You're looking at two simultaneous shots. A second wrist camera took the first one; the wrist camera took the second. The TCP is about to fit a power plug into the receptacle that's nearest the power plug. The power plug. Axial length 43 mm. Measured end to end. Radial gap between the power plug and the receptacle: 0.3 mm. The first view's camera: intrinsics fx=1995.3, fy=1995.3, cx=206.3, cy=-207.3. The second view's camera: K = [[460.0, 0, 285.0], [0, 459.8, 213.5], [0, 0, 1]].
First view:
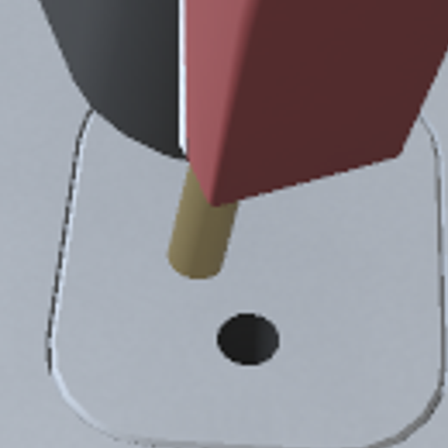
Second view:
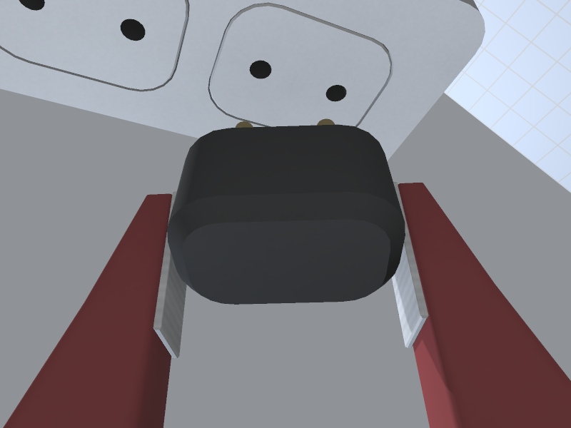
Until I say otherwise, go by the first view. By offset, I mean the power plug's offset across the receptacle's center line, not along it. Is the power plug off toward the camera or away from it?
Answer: away
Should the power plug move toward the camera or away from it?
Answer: toward
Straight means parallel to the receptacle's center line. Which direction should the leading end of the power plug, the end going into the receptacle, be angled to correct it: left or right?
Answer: right
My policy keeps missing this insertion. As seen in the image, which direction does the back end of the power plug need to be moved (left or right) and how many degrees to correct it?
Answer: Left, 10 degrees
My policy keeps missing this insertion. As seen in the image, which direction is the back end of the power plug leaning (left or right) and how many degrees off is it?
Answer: Right, 10 degrees
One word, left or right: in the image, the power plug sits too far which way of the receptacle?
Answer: left
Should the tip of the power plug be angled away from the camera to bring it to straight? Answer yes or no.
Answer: yes
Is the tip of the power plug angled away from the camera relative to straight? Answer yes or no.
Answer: no
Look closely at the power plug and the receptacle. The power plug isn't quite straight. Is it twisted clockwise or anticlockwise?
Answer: anticlockwise
